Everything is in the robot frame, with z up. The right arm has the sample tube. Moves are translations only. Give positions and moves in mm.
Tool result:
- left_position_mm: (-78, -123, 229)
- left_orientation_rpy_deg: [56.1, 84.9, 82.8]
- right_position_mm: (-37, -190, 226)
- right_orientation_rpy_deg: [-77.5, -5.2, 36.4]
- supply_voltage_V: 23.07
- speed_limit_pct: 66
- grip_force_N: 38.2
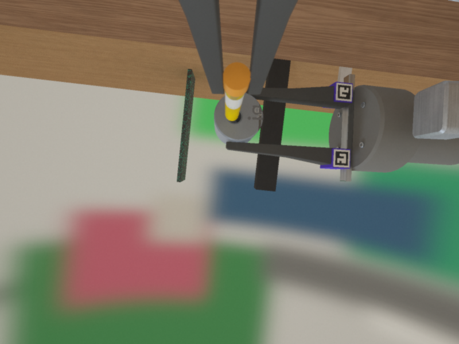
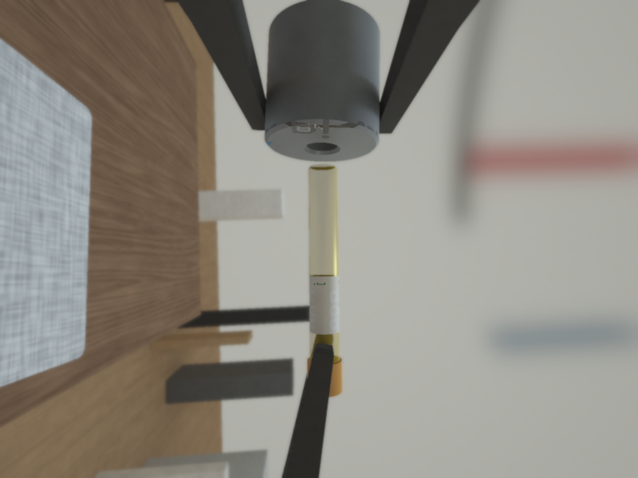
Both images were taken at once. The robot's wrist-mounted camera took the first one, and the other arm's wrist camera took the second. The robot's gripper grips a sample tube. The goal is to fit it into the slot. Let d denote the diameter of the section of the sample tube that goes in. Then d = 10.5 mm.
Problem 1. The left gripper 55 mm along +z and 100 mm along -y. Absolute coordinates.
(-78, -223, 284)
